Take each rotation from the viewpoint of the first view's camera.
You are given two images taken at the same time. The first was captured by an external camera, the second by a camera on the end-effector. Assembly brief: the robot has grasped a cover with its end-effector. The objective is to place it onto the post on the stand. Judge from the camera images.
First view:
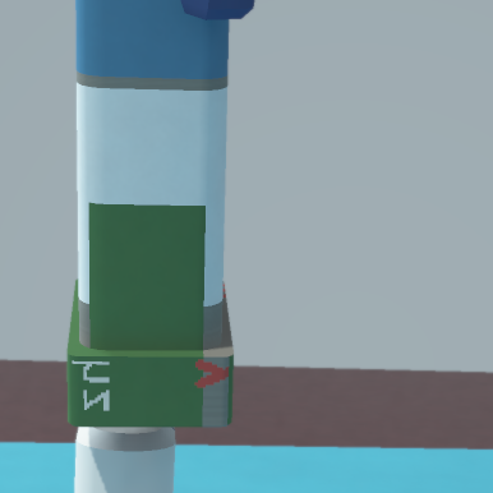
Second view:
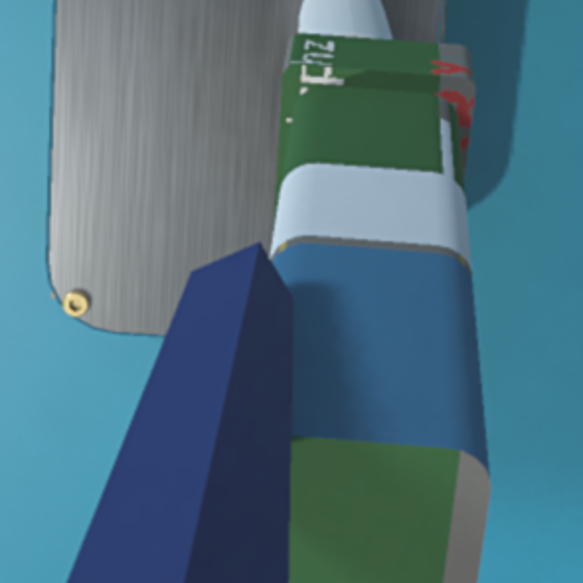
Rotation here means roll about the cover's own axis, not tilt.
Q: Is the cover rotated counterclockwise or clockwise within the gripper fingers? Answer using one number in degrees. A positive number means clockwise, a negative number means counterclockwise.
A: +30

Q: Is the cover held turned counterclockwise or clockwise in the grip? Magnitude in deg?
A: 30° clockwise
